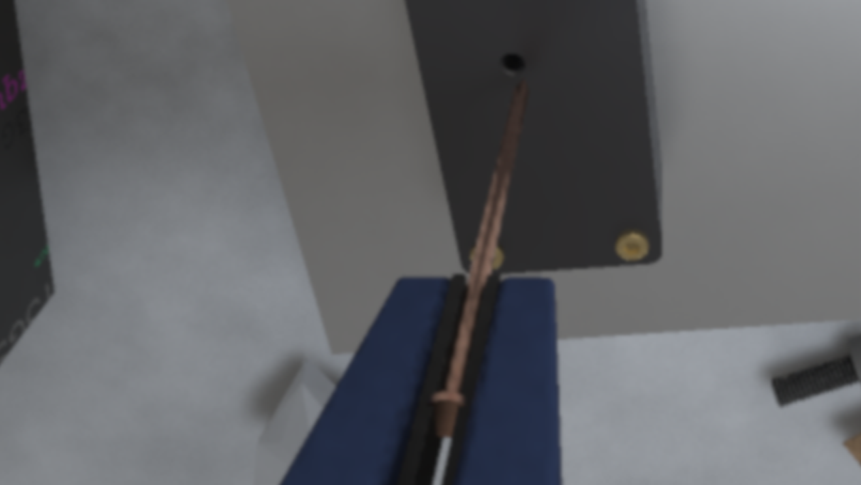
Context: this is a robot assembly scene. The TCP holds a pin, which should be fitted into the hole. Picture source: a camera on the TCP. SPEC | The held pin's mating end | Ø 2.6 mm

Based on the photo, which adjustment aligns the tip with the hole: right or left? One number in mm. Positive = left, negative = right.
+3
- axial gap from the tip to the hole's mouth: 2 mm
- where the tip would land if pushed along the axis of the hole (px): (525, 74)
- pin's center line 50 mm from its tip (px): (478, 279)
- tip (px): (524, 79)
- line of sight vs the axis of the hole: 30°
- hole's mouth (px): (512, 64)
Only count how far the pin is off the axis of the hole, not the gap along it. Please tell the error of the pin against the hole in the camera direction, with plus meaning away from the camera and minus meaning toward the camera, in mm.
+1 mm
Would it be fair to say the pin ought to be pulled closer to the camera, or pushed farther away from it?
pulled
